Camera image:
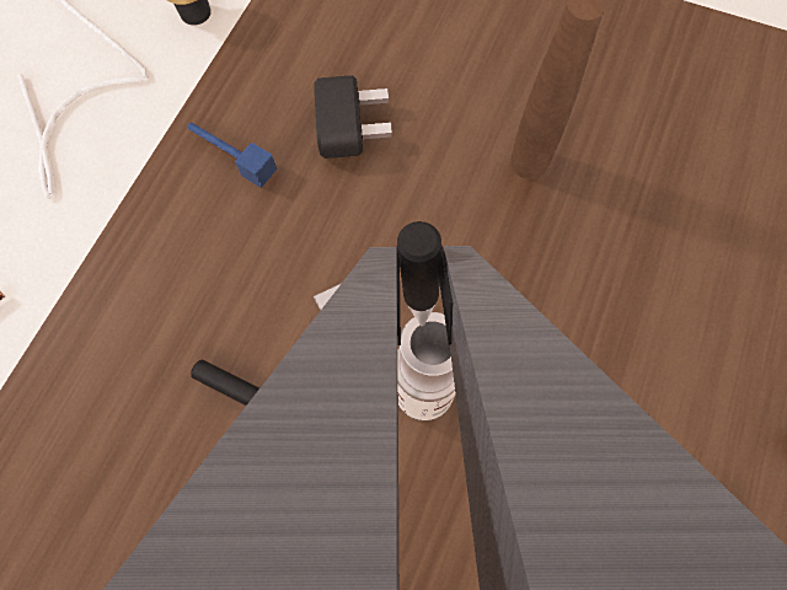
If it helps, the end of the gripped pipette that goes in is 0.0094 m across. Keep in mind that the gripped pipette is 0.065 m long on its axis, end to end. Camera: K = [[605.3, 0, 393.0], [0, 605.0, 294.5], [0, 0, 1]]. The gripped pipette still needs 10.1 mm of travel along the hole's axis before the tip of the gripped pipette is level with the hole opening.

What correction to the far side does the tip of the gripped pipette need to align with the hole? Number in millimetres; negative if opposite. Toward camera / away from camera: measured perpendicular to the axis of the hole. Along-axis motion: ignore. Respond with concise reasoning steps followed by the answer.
Lower end at (422, 323), hole at (432, 342)
Gap along the axis ≈ 10.1 mm
Pushed straight in, it lands at (421, 332)
Its miss has a component of 9.0 px to the far side
Scale that way ≈ 2.86 px/mm
Offset = 9.0 / 2.86 = 3.1 mm
Answer: -3.1
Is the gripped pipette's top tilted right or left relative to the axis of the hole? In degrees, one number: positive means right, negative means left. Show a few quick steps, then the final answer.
Lower end at (422, 323)
50 mm back along its center line: (420, 265)
If it were straight, that would be at (428, 262)
The difference has a component of 7.7 px left
At about 4.11 px/mm, that's 7.7 / 4.11 = 1.9 mm
Its top leans asin(1.9 / 50) = 2° that way, so its lower end points right
Answer: -2
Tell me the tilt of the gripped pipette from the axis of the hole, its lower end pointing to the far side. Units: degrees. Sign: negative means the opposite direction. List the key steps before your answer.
Lower end at (422, 323)
50 mm back along its center line: (420, 265)
If it were straight, that would be at (428, 262)
The difference has a component of 4.5 px to the near side
At about 3.79 px/mm, that's 4.5 / 3.79 = 1.2 mm
Its top leans asin(1.2 / 50) = 1° that way, so its lower end points to the far side
Answer: 1
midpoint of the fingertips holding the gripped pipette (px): (419, 264)
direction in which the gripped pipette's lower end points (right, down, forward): [0.06, 0.32, 0.94]
